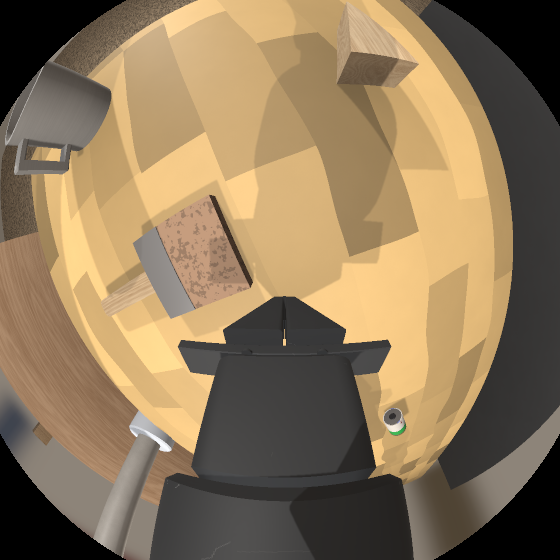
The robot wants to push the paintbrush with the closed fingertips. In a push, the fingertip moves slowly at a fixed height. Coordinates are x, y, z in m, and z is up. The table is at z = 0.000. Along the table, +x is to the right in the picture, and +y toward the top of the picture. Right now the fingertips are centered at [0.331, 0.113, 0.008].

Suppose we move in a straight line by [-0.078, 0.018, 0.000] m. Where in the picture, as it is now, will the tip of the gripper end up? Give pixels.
[177, 279]

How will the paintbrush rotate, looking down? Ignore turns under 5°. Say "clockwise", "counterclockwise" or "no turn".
counterclockwise
